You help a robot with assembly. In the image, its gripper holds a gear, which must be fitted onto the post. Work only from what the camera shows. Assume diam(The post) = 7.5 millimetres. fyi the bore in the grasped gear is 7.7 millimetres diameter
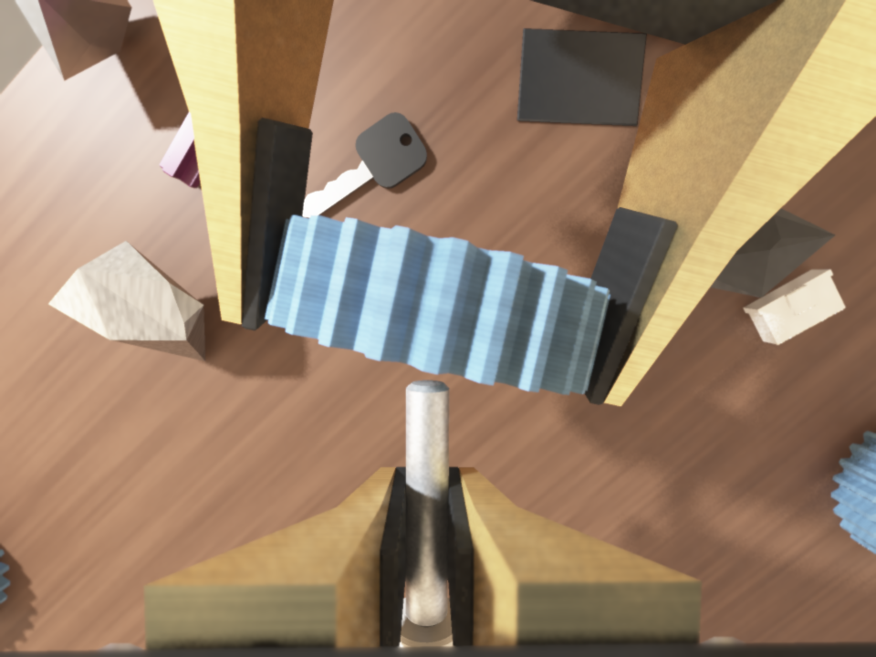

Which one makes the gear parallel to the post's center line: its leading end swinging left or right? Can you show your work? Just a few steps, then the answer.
Leading end at (428, 349)
10 mm back along its center line: (441, 292)
If it were straight, that would be at (428, 291)
The difference has a component of 12.7 px right
At about 5.88 px/mm, that's 12.7 / 5.88 = 2.2 mm
Its back end leans asin(2.2 / 10) = 13° that way, so its leading end points left
Answer: Right
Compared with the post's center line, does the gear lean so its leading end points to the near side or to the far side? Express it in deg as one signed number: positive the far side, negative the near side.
-1
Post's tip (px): (427, 383)
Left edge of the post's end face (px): (411, 382)
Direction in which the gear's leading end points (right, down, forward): [-0.22, 0.97, 0.04]
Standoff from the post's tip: 5.8 mm
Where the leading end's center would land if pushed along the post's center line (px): (427, 383)
